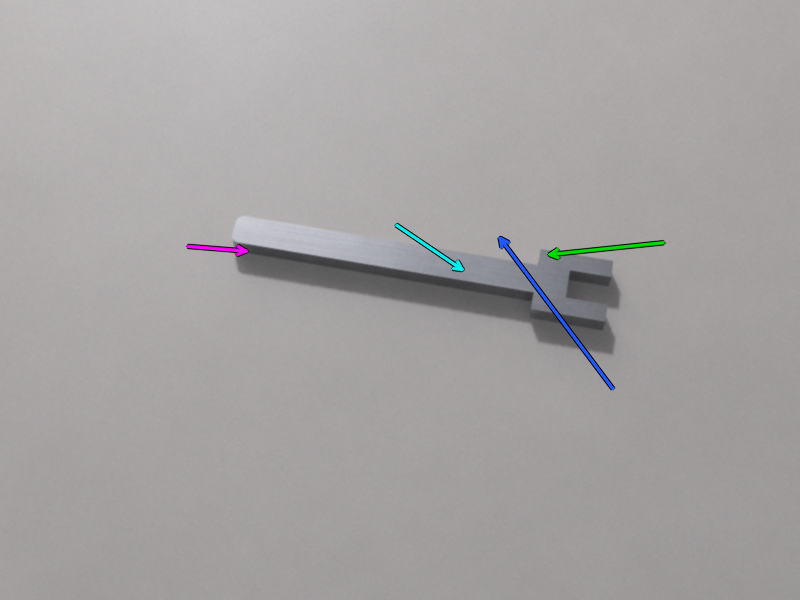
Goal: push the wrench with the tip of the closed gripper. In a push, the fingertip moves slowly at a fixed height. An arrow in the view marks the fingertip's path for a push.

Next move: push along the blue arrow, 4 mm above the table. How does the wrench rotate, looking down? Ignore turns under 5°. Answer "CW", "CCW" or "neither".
CCW
